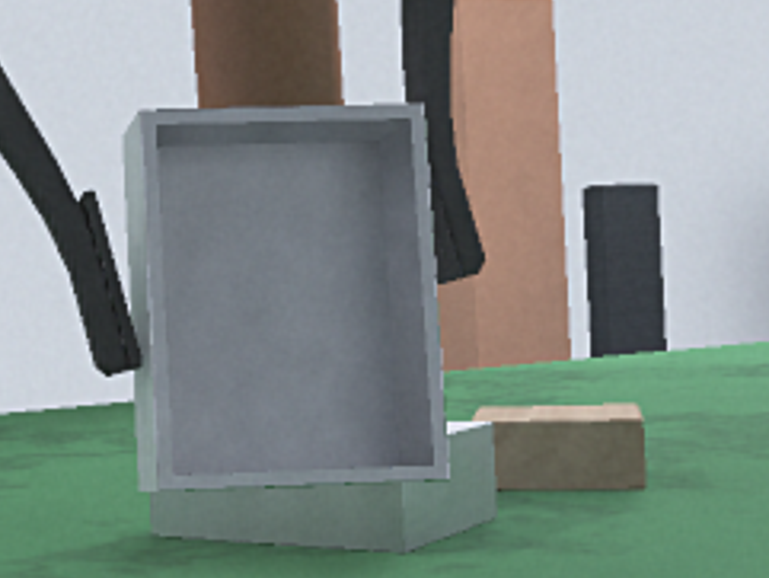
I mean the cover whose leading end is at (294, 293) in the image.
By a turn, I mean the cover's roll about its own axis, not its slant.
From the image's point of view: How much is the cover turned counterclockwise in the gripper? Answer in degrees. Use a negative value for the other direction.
-13
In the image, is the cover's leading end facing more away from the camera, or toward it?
toward
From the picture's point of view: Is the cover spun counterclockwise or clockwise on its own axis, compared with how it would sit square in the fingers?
clockwise
